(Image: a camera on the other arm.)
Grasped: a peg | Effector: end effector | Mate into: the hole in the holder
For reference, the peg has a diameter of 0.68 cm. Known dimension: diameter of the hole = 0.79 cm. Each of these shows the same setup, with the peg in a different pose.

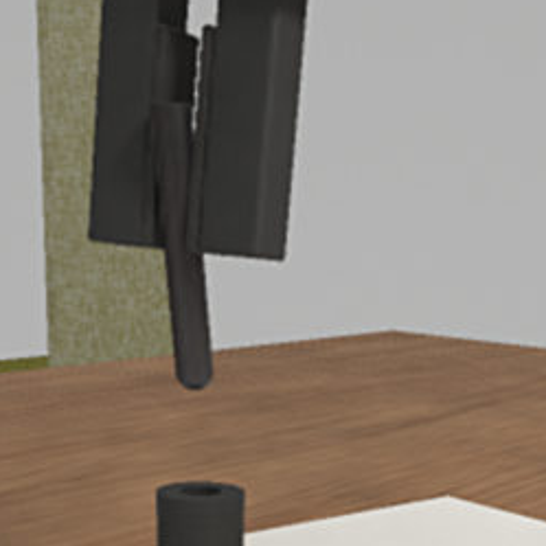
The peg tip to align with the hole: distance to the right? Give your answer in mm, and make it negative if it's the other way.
0.8
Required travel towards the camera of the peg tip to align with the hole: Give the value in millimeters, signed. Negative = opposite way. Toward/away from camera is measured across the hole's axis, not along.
-9.1
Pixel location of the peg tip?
(196, 390)
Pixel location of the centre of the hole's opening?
(200, 490)
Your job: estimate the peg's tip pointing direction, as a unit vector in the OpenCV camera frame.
[0.03, 0.93, 0.37]

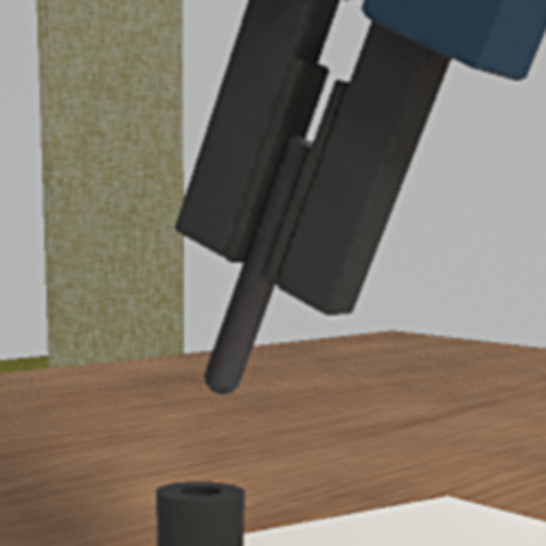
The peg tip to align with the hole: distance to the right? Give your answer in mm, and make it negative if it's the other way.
-3.0
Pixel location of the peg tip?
(217, 392)
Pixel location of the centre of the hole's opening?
(200, 490)
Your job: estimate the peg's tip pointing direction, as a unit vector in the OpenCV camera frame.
[-0.38, 0.84, 0.40]

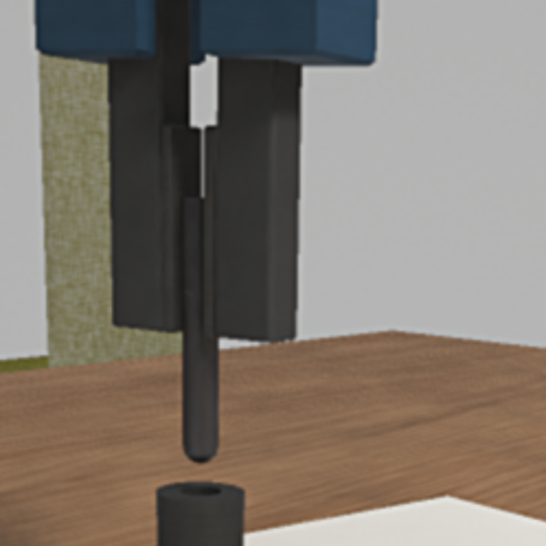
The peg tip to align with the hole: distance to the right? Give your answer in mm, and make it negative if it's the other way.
0.0
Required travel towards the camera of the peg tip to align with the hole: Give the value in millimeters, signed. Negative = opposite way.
0.0
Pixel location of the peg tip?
(200, 463)
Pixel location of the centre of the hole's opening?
(200, 490)
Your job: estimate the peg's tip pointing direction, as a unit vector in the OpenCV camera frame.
[-0.05, 0.96, 0.28]

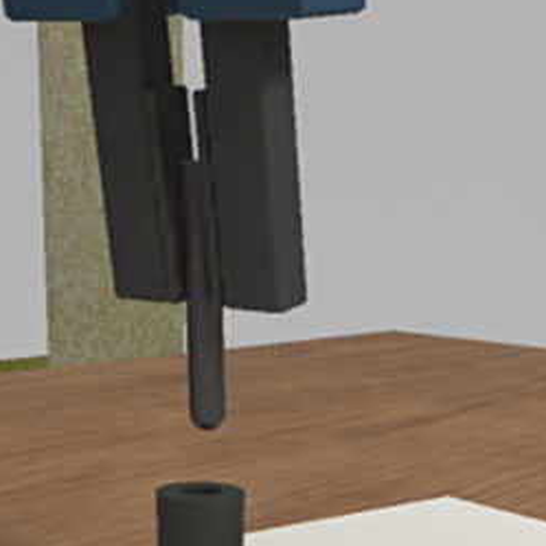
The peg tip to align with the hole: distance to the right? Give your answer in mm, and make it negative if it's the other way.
-1.4
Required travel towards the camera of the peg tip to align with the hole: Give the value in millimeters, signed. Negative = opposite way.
-0.6
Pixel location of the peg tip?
(208, 429)
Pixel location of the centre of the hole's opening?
(200, 490)
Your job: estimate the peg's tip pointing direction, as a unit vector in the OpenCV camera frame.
[-0.04, 0.91, 0.42]

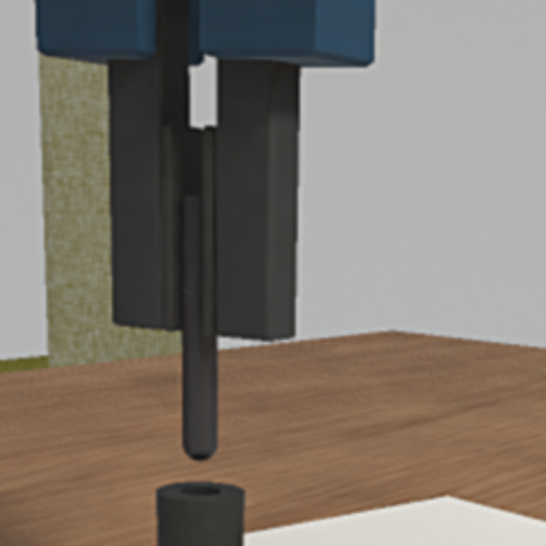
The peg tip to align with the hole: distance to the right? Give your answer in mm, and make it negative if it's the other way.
0.1
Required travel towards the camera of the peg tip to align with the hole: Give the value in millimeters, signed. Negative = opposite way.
1.9
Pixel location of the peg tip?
(200, 460)
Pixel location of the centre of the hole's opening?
(200, 490)
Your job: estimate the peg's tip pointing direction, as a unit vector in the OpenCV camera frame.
[-0.05, 0.96, 0.28]

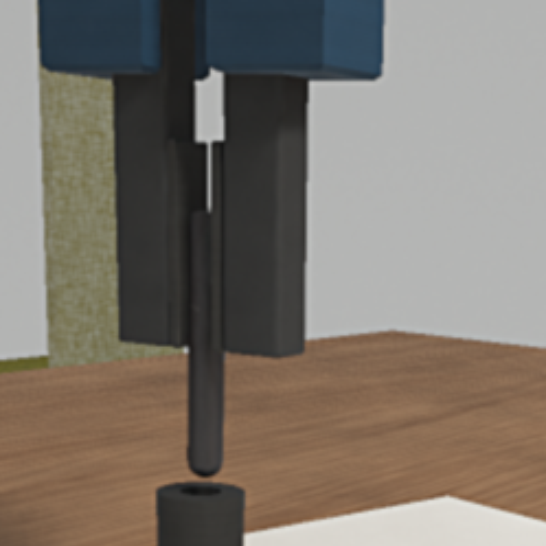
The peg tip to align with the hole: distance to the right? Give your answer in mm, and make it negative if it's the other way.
-0.8
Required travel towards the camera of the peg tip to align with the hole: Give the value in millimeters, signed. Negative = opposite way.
-1.3
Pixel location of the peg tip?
(204, 477)
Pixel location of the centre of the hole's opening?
(200, 490)
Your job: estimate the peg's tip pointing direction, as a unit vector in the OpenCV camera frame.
[-0.06, 0.96, 0.29]

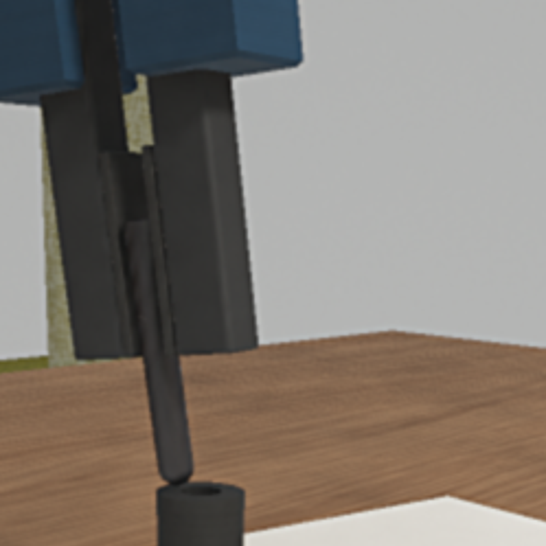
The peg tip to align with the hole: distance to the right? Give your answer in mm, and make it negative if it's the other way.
4.2
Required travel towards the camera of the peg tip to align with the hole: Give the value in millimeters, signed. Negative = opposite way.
-1.2
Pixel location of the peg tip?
(178, 484)
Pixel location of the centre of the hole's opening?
(200, 490)
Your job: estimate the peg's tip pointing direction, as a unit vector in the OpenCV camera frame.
[0.07, 0.95, 0.31]
